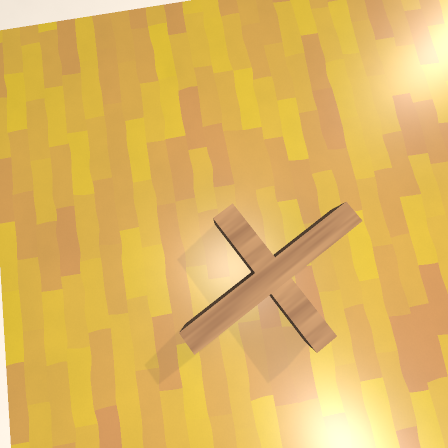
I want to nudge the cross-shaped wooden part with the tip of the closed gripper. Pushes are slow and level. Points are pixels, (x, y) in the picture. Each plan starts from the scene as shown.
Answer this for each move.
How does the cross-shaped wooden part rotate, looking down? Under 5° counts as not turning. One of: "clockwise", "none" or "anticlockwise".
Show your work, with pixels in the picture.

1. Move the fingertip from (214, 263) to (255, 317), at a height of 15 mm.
Center of mass: (269, 274)
Looking along the push, its line passes 23 mm right of the center of mass.
Pushing on the right turns it counterclockwise.
Answer: anticlockwise

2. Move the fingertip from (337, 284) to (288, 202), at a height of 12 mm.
Center of mass: (269, 274)
Looking along the push, its line passes 34 mm right of the center of mass.
Pushing on the right turns it counterclockwise.
Answer: anticlockwise

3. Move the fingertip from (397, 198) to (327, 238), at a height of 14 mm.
Center of mass: (269, 274)
Looking along the push, its line passes 2 mm right of the center of mass.
That leaves almost no lever to turn it.
Answer: none

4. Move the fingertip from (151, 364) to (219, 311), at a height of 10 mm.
Center of mass: (269, 274)
Looking along the push, its line passes 1 mm left of the center of mass.
That leaves almost no lever to turn it.
Answer: none

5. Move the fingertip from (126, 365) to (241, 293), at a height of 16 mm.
Center of mass: (269, 274)
The line of the push goes through the center of mass.
That leaves almost no lever to turn it.
Answer: none

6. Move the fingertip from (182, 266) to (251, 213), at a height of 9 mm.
Center of mass: (269, 274)
Looking along the push, its line passes 38 mm left of the center of mass.
Pushing on the left turns it clockwise.
Answer: clockwise

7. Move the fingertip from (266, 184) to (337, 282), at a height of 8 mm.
Center of mass: (269, 274)
Looking along the push, its line passes 34 mm left of the center of mass.
Pushing on the left turns it clockwise.
Answer: clockwise

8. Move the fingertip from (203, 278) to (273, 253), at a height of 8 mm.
Center of mass: (269, 274)
Looking along the push, its line passes 12 mm left of the center of mass.
Pushing on the left turns it clockwise.
Answer: clockwise
